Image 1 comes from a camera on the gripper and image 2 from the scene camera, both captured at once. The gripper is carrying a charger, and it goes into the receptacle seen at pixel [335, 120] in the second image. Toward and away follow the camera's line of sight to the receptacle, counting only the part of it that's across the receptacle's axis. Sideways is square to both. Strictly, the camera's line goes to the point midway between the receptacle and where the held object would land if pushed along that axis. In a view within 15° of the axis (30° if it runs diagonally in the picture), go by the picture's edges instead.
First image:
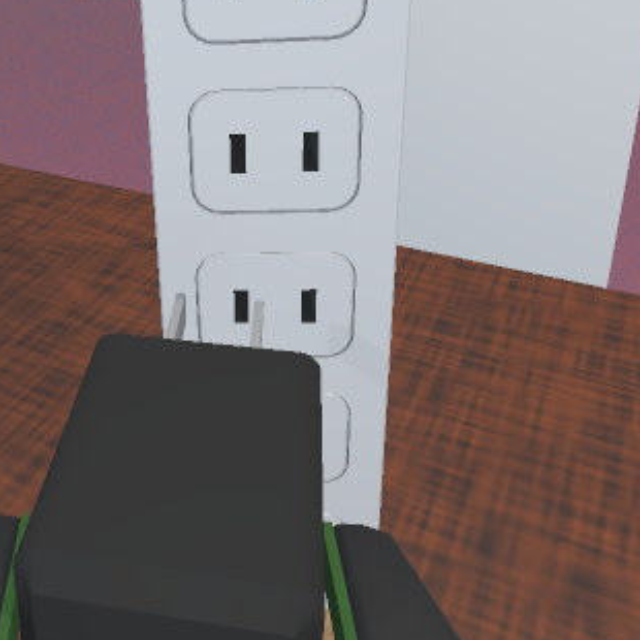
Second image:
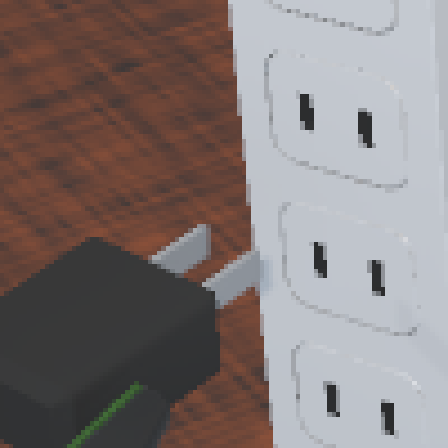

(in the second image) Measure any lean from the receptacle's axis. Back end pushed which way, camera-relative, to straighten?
Toward the camera.
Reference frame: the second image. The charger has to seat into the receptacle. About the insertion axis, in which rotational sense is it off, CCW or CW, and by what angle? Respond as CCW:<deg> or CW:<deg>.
CW:2.9
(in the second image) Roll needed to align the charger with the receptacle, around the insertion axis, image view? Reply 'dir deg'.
ccw 2.9
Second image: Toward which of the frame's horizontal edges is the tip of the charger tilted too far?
Toward the bottom edge
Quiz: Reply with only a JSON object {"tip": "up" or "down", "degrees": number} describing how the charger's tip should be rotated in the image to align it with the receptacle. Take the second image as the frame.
{"tip": "up", "degrees": 4.2}
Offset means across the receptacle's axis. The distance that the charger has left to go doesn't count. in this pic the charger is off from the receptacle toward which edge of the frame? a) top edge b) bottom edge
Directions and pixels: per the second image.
b
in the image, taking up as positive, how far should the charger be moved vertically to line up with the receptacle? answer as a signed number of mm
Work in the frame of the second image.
+6.4 mm
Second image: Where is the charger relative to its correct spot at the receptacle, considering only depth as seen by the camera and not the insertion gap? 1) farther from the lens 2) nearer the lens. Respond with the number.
1
